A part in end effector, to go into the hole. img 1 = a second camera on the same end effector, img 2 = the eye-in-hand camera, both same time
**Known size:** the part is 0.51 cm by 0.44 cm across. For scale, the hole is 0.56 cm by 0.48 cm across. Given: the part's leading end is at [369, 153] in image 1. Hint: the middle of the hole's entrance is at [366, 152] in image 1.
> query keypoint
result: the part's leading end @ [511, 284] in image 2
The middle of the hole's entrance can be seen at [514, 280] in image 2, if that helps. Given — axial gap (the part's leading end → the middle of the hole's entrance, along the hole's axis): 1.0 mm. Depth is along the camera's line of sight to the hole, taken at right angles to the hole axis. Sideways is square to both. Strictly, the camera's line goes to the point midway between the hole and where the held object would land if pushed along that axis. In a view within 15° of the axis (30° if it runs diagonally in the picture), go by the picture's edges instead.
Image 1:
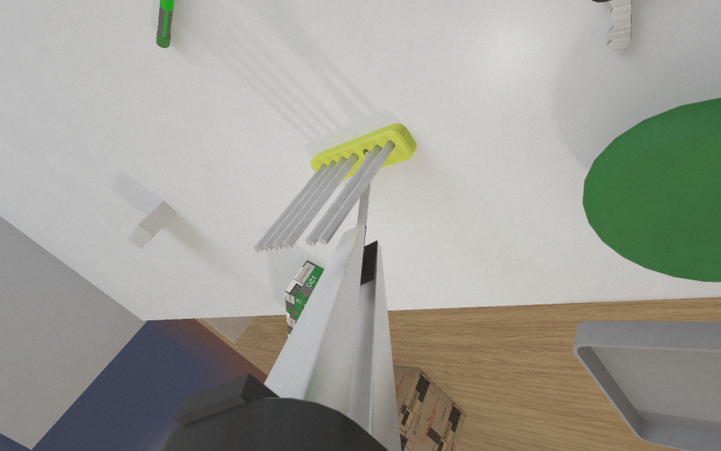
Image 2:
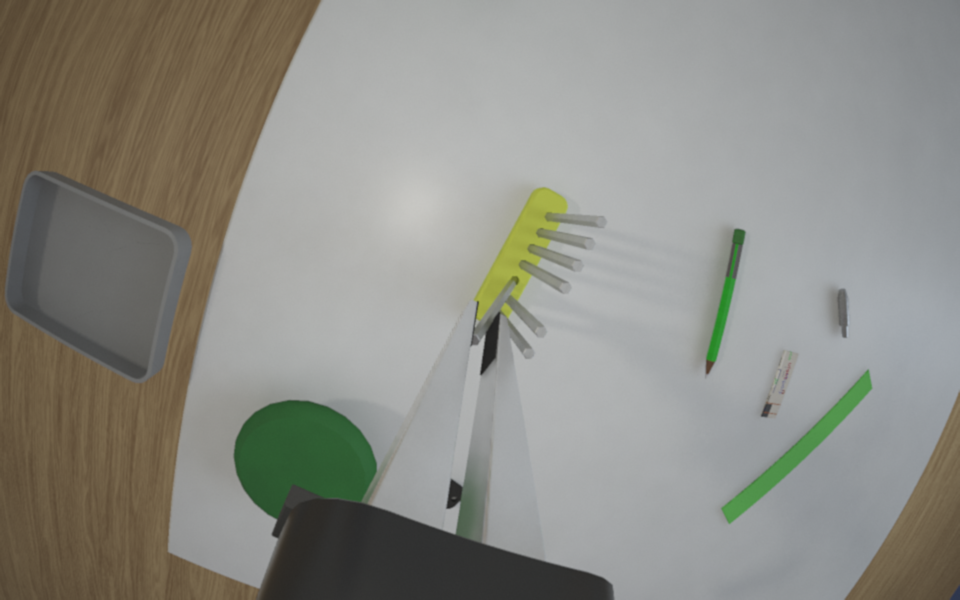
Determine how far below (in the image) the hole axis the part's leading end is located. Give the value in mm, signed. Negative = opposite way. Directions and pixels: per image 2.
1.7
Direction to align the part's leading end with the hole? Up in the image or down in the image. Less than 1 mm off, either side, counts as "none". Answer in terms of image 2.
up
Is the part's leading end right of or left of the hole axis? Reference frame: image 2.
left
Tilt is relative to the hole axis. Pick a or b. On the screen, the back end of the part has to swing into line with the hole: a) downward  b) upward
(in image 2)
b
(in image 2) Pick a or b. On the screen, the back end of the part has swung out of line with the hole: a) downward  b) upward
a
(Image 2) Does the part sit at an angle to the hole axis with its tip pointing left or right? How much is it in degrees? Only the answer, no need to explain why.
21 deg right
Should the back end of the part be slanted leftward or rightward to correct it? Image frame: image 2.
It should be slanted rightward.
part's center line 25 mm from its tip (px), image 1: [365, 185]
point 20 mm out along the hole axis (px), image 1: [350, 174]
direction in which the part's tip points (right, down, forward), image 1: [0.09, -0.81, 0.58]
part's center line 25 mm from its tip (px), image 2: [502, 297]
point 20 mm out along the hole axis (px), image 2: [522, 286]
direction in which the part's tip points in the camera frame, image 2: [0.24, -0.29, 0.93]
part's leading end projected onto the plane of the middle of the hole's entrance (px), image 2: [511, 283]
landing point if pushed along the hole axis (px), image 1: [370, 152]
